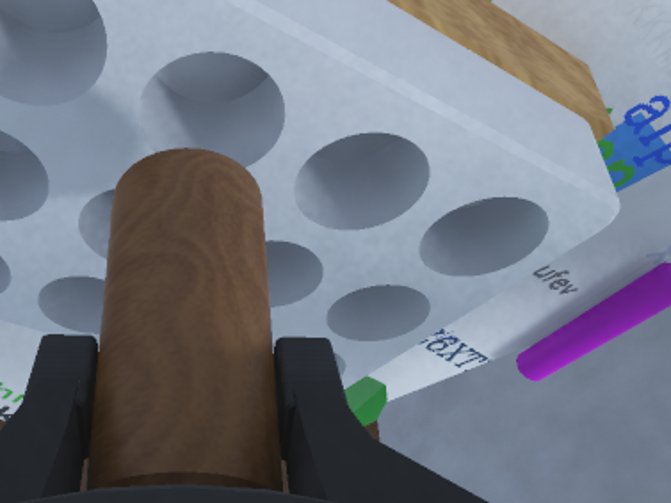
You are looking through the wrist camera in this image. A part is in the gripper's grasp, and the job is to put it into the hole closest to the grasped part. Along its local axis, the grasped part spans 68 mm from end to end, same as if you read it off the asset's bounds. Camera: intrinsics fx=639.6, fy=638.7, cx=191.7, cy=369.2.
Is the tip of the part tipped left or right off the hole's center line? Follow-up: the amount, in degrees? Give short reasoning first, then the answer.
Tip at (187, 201)
50 mm back along its center line: (185, 417)
If it were straight, that would be at (178, 420)
The difference has a component of 7.4 px right
At about 5.93 px/mm, that's 7.4 / 5.93 = 1.2 mm
Its rear end leans asin(1.2 / 50) = 1° that way, so its tip points left
So: 1° left
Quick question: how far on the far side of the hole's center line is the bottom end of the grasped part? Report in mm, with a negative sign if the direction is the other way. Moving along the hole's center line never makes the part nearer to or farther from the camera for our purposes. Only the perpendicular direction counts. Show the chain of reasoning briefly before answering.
Tip at (187, 201), hole at (211, 119)
Gap along the axis ≈ 20.2 mm
Pushed straight in, it lands at (190, 133)
Its miss has a component of 15.0 px away from the camera
Scale that way ≈ 3.71 px/mm
Offset = 15.0 / 3.71 = 4.0 mm
So: 4.0
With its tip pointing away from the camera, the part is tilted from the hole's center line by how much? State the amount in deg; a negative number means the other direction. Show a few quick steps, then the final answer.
If it were straight, the part would be seen about 46° from end-on
It's seen about 45° from end-on
Its rear end leans 46 - 45 = 1° toward the camera, so its tip points away from the camera
So: 1
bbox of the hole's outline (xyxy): [137, 52, 285, 174]
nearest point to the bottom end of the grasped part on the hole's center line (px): (209, 187)
